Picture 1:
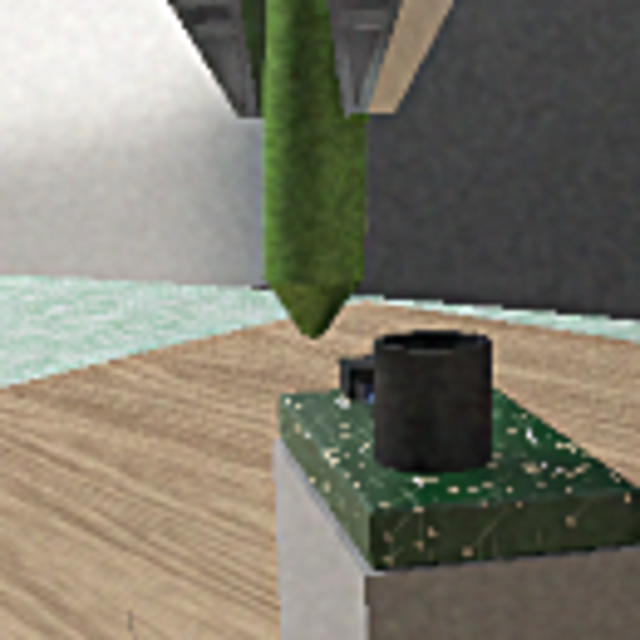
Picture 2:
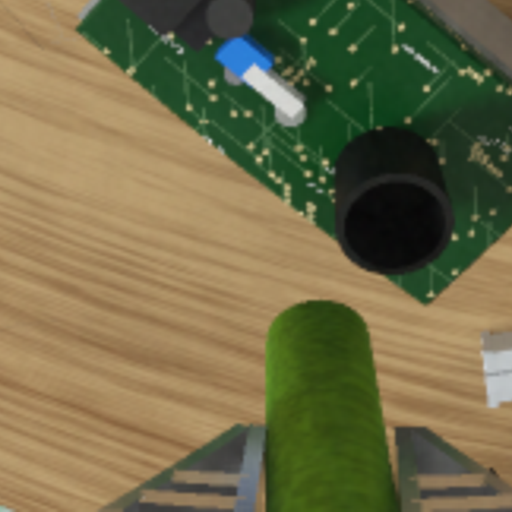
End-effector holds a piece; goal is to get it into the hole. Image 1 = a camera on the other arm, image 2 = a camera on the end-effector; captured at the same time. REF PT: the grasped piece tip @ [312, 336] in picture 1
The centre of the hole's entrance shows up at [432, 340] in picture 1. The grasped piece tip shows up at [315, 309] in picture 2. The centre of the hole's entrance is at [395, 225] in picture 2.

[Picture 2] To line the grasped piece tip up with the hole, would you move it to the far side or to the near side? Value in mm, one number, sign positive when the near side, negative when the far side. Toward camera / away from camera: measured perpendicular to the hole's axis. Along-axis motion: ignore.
12.0
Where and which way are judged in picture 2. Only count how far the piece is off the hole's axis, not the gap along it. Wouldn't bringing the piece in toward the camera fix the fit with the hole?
Yes
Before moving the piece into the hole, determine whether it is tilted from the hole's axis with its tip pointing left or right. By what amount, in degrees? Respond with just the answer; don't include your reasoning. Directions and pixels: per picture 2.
Left, 2 degrees
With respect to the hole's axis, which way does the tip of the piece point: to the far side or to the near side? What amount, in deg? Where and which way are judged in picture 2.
0 degrees
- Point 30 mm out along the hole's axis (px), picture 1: [429, 123]
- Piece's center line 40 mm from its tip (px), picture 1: [317, 39]
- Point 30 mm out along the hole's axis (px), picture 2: [414, 347]
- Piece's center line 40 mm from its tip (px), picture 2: [330, 496]
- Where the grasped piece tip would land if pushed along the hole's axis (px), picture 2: [315, 303]
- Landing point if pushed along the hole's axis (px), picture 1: [313, 348]
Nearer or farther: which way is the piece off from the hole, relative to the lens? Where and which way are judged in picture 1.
Nearer
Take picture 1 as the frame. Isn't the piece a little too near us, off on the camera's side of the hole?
Yes
